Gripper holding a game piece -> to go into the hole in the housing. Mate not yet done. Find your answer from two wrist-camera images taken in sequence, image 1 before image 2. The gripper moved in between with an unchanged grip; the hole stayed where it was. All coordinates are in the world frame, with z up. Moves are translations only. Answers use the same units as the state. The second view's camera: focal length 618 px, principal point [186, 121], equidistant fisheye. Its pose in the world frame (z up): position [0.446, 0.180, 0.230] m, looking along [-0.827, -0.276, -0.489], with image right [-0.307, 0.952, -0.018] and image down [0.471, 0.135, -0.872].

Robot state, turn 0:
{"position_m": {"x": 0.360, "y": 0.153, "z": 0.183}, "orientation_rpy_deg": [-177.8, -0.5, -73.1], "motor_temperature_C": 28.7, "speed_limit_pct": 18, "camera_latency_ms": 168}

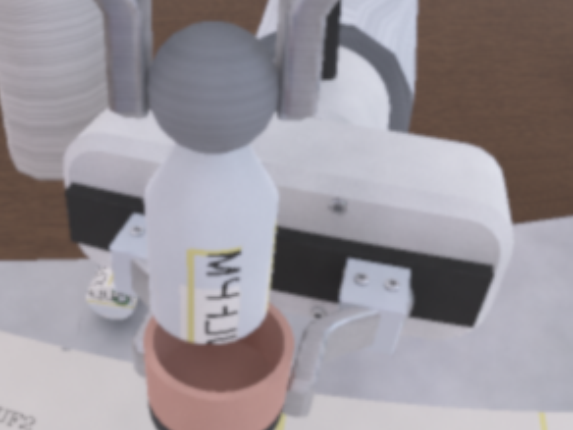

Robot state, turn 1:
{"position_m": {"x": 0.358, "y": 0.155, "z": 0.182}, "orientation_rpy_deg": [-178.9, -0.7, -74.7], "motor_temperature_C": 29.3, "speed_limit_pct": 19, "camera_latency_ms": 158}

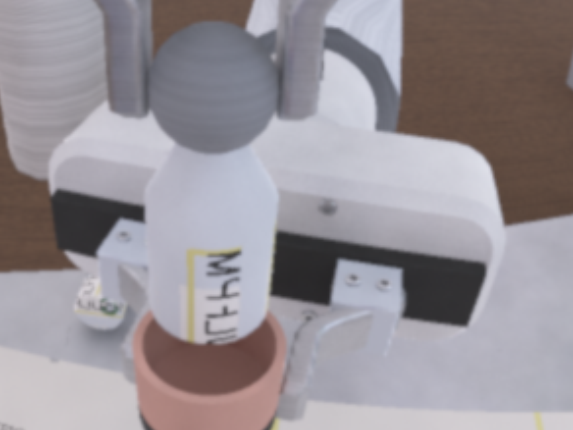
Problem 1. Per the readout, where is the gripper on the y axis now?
0.155 m
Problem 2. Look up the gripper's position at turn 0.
{"x": 0.360, "y": 0.153, "z": 0.183}
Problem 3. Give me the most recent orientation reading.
[-178.9, -0.7, -74.7]
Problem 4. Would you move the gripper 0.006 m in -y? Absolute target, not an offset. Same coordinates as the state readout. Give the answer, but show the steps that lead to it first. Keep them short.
Now at {"x": 0.358, "y": 0.155, "z": 0.182}
Move by {"x": 0.000, "y": -0.006, "z": 0.000}
x: 0.358 + 0.000 = 0.358
y: 0.155 - 0.006 = 0.149
z: 0.182 + 0.000 = 0.182
=> {"x": 0.358, "y": 0.149, "z": 0.182}
